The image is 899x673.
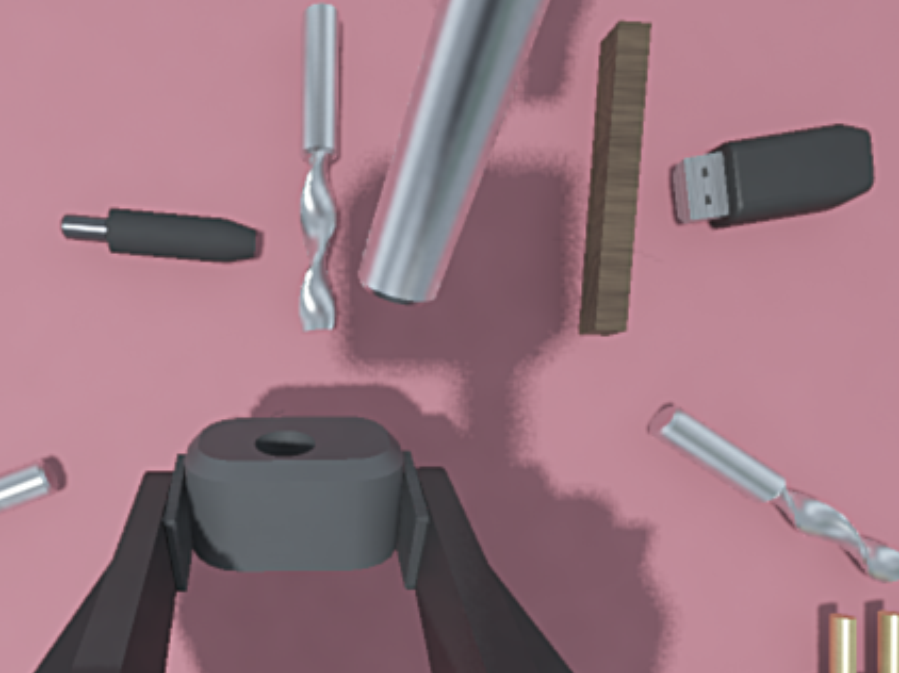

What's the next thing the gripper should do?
Tilt the grasped cutter's back end 13.9° to the left and 7.9° away from the viewer, pivoting on its leading end. Move the grasped cutter 13.5 mm to the left and 18.5 mm away from the viewer. Then push it straight in.
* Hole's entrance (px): (285, 443)
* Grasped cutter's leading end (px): (394, 292)
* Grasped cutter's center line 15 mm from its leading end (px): (446, 138)
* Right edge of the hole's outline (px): (315, 443)
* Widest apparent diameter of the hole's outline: 61 px
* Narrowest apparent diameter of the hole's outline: 26 px
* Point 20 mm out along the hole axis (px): (283, 316)
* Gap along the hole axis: 27.0 mm
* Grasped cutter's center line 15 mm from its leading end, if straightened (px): (405, 133)
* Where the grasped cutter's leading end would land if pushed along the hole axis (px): (378, 505)
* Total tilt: 16.0°
